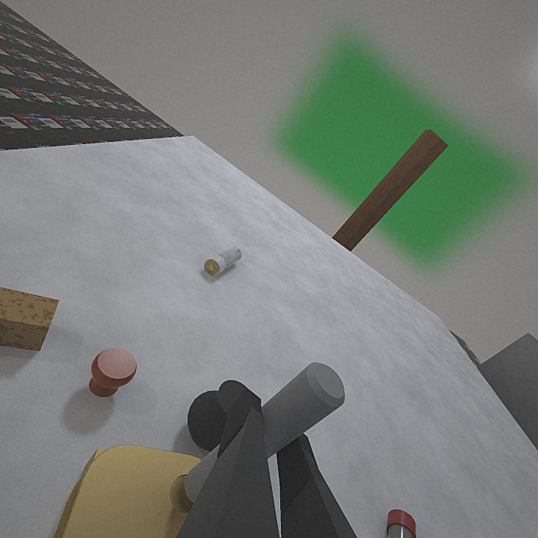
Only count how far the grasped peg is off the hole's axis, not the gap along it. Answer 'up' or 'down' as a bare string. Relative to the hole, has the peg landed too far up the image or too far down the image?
down
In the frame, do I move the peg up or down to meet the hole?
up
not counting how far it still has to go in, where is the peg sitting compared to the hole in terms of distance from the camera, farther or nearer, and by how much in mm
farther, 1.9 mm
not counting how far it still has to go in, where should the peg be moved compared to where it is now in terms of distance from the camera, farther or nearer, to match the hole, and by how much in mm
nearer, 1.9 mm
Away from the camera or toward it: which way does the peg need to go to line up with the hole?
toward
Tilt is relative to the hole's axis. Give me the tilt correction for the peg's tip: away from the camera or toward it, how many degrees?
Toward the camera, 3.0°
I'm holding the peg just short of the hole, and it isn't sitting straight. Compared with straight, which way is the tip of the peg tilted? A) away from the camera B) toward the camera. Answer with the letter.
A
